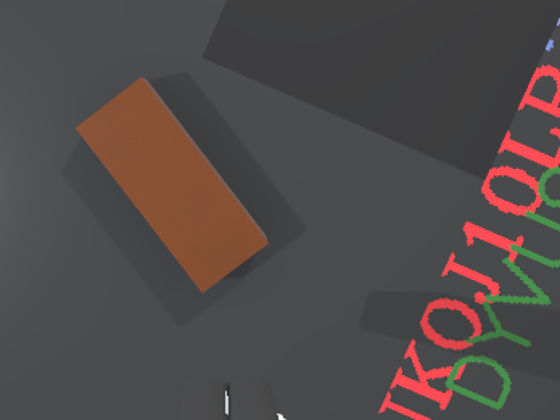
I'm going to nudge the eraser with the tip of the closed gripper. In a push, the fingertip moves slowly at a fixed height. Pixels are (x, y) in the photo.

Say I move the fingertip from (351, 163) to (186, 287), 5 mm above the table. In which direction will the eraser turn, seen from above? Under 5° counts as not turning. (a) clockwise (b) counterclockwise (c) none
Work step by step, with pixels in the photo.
In the photo, it goes mostly left.
The center of mass is at (174, 183).
The push's line passes below the center of mass.
Pushing left, below the center of mass, turns it clockwise.
Answer: a
